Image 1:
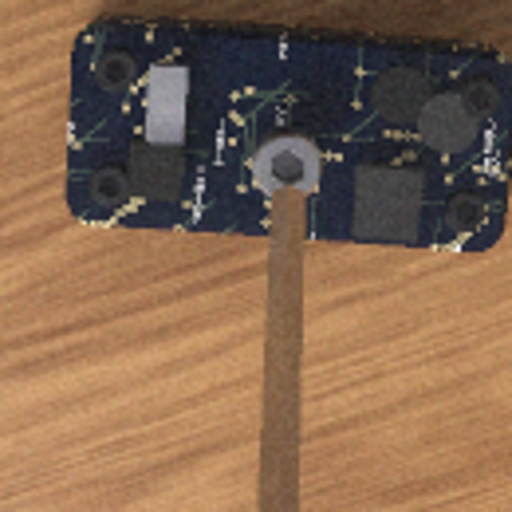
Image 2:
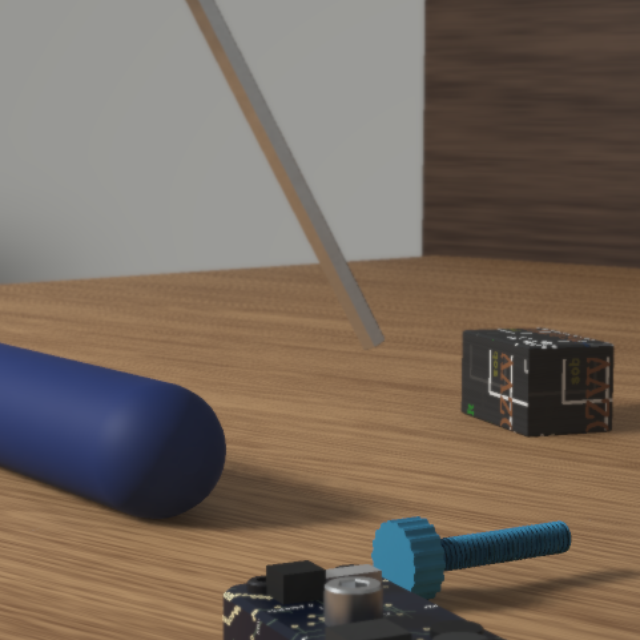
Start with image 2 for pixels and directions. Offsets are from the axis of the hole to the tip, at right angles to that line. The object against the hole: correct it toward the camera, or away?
toward the camera

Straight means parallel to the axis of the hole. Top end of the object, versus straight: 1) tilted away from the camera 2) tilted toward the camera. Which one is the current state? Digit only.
2

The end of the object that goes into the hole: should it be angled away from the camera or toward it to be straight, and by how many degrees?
Toward the camera, 13°

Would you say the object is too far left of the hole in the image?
No

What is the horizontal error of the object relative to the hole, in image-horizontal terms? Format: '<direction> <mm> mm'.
right 2.6 mm

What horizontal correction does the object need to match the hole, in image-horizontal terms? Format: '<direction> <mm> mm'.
left 2.6 mm

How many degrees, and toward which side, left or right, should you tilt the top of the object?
26 degrees, right

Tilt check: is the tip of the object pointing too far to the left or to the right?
right

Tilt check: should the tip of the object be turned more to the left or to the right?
left
